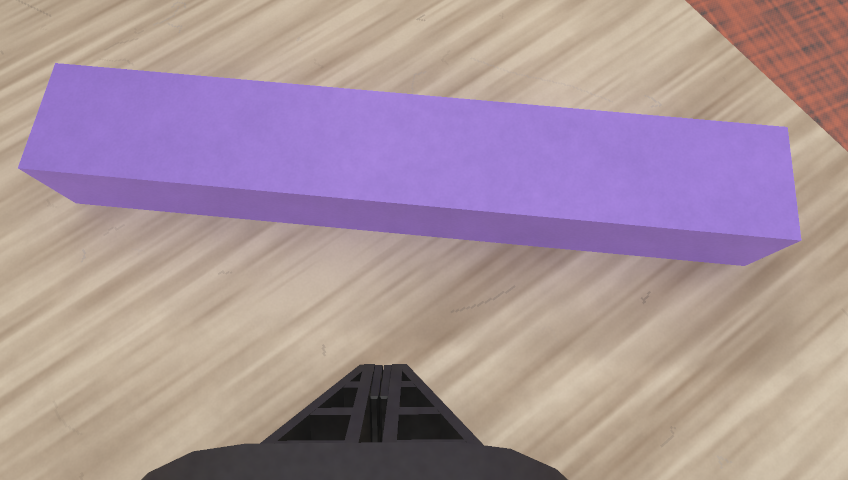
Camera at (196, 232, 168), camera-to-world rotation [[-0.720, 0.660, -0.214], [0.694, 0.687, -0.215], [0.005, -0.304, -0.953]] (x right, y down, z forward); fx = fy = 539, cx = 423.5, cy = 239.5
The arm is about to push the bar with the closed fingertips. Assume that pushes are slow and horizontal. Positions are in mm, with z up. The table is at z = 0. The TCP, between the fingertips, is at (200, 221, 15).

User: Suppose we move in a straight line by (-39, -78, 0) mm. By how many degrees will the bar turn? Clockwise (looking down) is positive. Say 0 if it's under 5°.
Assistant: 19
